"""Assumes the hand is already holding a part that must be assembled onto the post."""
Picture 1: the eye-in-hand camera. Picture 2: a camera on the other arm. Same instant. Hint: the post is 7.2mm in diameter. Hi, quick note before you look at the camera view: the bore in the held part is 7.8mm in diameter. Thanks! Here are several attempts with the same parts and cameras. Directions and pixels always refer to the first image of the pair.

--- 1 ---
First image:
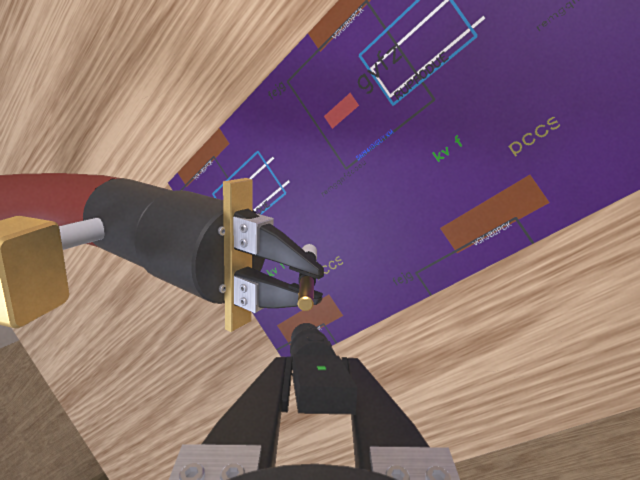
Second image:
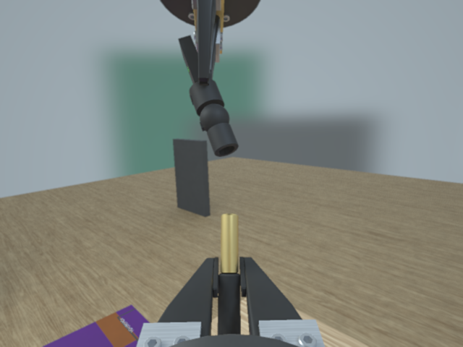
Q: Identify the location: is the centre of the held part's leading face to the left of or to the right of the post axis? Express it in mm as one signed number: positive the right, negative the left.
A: 1.1

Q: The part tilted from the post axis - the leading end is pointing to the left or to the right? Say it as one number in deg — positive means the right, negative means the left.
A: -6

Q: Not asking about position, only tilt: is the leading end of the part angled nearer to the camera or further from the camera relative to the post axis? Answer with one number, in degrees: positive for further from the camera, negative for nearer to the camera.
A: 20

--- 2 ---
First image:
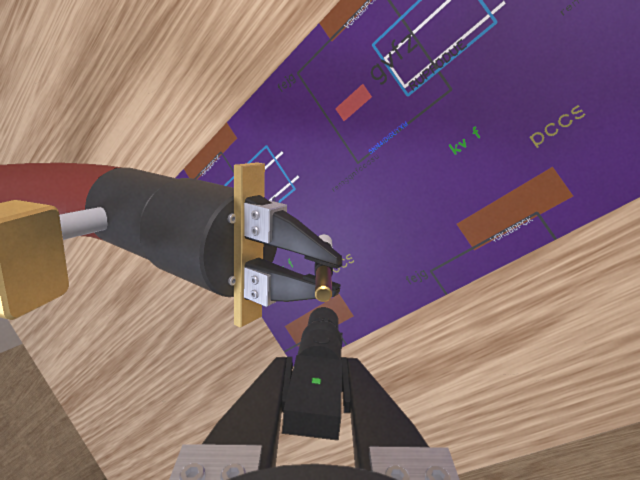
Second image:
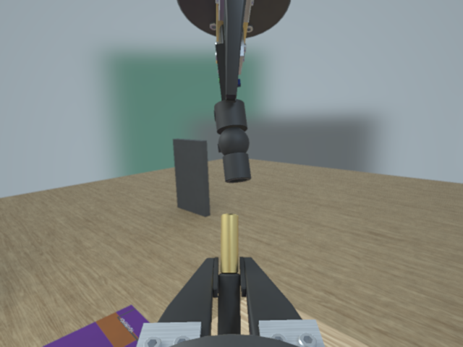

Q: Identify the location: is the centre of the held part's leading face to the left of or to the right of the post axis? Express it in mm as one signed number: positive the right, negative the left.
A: 0.1

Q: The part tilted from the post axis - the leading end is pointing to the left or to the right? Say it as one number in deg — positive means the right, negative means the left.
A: 3

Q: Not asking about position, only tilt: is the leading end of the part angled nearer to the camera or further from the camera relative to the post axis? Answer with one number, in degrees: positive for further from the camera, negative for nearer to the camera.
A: 7

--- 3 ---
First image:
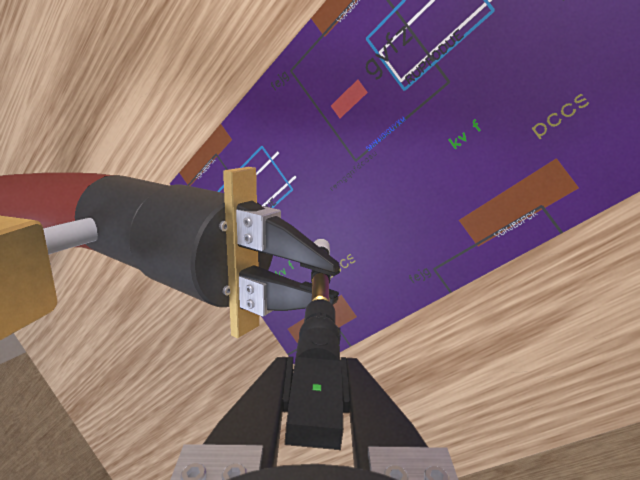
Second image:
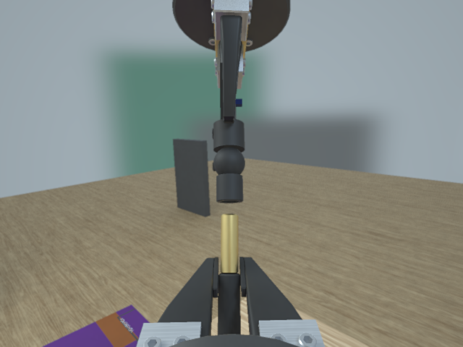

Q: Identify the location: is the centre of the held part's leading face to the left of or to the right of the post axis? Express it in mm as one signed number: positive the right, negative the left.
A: 0.0

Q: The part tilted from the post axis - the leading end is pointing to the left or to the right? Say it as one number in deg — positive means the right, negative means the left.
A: 1

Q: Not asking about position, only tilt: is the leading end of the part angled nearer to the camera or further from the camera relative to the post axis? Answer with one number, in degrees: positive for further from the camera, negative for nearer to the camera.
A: 1

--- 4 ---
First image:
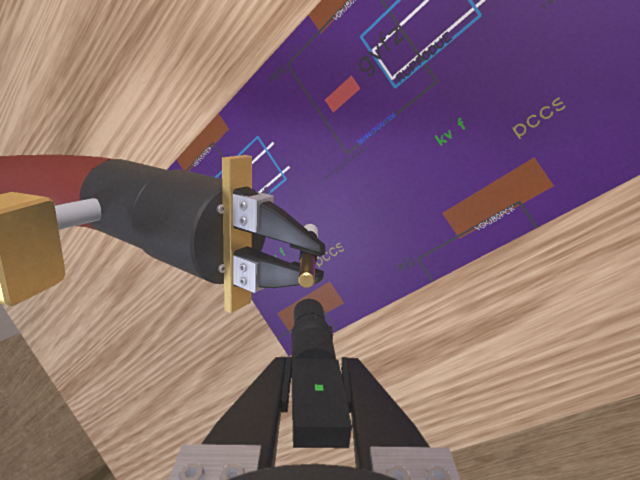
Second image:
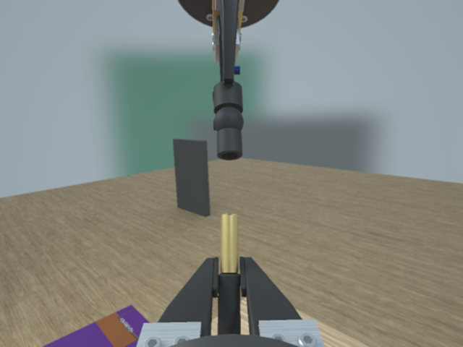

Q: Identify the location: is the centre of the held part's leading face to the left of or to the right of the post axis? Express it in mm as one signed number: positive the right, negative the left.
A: 1.6

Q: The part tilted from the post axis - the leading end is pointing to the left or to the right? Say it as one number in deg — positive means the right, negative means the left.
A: -5

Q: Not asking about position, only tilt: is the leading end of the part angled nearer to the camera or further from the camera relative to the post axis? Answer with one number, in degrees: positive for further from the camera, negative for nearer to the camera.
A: 2

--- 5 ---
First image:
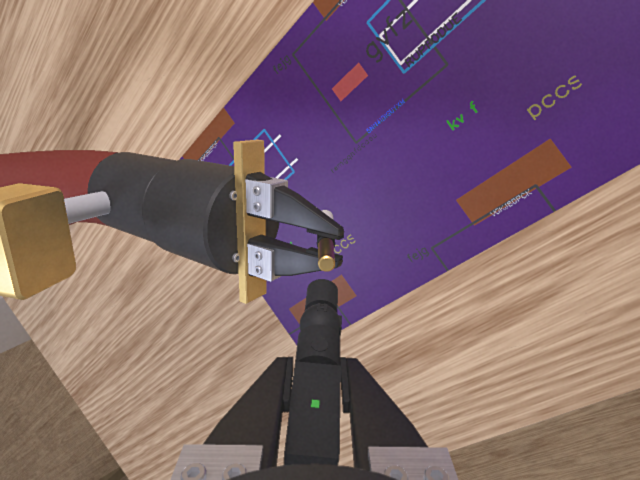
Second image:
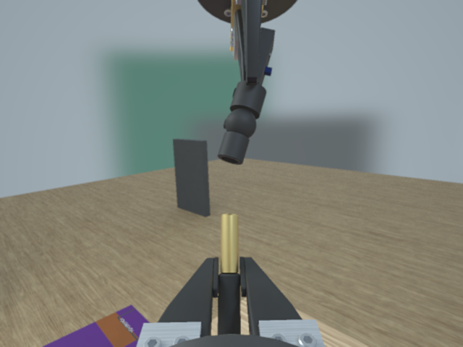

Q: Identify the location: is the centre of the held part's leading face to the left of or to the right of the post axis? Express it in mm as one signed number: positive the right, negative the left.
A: -1.8

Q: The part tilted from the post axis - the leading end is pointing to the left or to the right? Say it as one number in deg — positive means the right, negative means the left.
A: 3

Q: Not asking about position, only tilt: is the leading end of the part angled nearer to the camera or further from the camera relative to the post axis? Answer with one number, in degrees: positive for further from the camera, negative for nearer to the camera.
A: -16
